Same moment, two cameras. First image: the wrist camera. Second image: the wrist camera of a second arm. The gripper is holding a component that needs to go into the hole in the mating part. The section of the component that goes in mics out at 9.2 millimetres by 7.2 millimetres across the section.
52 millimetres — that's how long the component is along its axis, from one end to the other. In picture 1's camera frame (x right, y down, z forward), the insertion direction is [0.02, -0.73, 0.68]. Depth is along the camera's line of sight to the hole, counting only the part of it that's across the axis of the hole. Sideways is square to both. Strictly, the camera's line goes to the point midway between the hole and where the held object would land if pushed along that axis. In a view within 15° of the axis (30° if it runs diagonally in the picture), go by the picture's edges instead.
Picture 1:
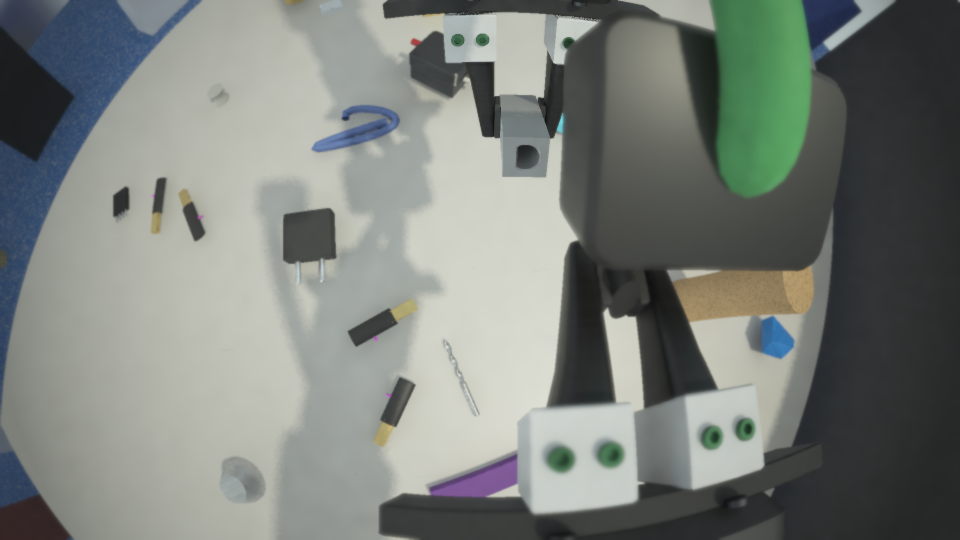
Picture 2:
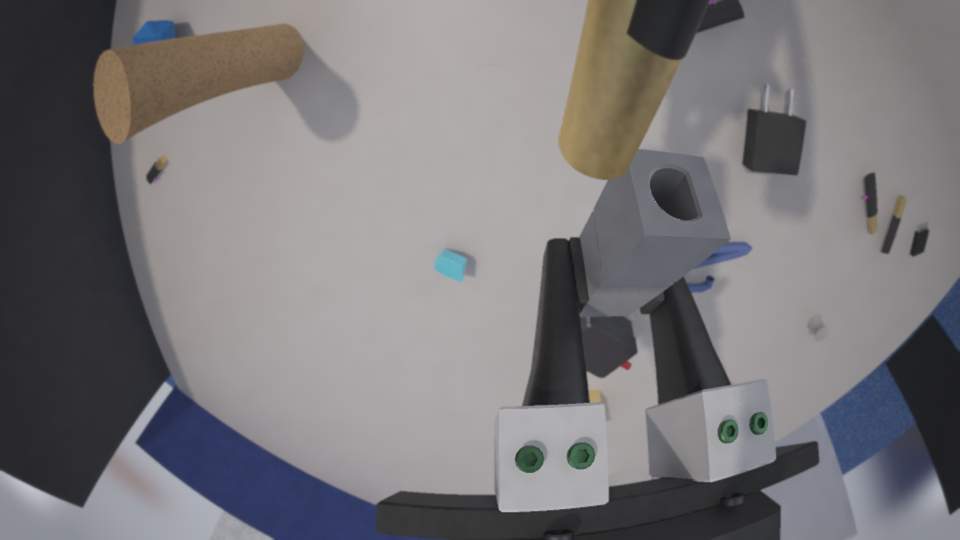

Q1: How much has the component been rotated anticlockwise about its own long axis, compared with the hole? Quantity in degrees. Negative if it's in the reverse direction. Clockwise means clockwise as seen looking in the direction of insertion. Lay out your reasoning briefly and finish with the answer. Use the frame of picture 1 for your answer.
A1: Across its tip, its midline runs from (568, 169) to (589, 170)
Matched to the hole, that would run from (568, 169) to (589, 170)
So it's rolled about 0°
=> 0
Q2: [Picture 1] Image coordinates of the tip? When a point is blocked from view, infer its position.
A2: (578, 169)
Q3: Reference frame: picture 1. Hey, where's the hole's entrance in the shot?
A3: (525, 157)
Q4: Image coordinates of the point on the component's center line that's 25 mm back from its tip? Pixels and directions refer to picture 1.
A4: (597, 219)
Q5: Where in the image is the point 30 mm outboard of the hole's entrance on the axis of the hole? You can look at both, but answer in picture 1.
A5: (534, 212)
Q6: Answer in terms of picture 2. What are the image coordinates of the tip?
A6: (596, 149)
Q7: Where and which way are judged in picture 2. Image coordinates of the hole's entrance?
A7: (678, 191)
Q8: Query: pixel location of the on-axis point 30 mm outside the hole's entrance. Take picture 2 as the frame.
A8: (791, 27)
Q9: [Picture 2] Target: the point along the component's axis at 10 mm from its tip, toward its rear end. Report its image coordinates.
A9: (620, 82)
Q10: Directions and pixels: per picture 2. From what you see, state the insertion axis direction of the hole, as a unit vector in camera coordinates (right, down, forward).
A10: [0.01, 0.37, 0.93]
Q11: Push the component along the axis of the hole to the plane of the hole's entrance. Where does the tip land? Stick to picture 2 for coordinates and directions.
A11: (579, 193)
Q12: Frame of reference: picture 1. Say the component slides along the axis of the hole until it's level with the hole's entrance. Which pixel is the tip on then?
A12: (573, 156)
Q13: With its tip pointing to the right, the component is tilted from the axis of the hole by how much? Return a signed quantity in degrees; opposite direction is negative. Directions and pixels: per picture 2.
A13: 0
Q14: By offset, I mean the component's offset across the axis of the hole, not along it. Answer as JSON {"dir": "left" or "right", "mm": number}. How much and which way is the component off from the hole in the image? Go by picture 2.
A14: {"dir": "left", "mm": 12.0}
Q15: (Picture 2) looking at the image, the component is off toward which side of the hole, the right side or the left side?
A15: the left side
